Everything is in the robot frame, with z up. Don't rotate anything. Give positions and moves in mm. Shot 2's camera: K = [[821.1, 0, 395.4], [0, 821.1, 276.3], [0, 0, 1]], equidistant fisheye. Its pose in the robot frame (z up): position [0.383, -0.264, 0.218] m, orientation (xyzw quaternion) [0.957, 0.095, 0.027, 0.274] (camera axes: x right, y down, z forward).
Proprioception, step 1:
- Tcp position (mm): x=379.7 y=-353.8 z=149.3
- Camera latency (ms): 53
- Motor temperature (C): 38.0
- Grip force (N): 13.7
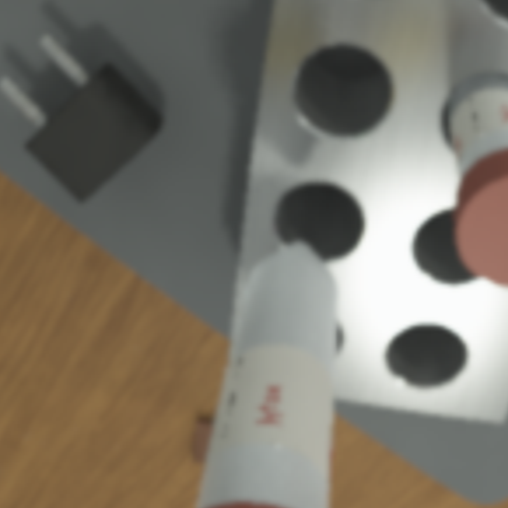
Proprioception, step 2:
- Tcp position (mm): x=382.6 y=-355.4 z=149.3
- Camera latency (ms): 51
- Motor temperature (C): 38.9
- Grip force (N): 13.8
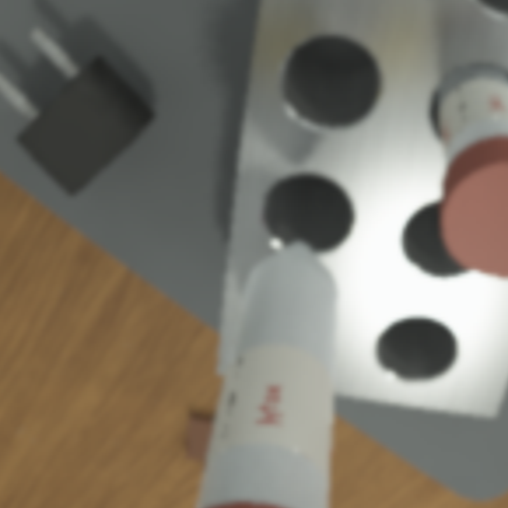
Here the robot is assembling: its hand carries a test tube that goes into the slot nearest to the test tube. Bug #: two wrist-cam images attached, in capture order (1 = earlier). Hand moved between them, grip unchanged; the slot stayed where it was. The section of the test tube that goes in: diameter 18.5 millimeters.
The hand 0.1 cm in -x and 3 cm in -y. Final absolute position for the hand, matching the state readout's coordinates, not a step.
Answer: x=381.6 y=-385.4 z=149.3

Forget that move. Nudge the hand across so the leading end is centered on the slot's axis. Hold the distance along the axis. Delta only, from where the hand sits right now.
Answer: x=0.3 y=-1.7 z=0.0
